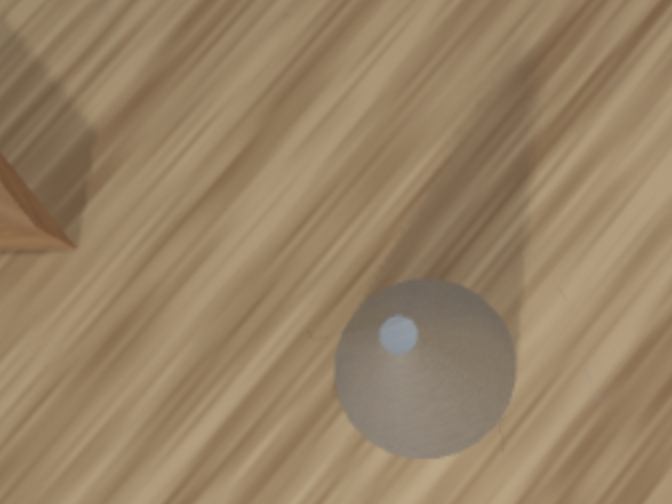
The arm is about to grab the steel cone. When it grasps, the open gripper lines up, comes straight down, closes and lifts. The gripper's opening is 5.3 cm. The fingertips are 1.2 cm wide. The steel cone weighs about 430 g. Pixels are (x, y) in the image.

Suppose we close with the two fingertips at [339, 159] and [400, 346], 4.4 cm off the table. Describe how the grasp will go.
A finger hits the steel cone on the way in.
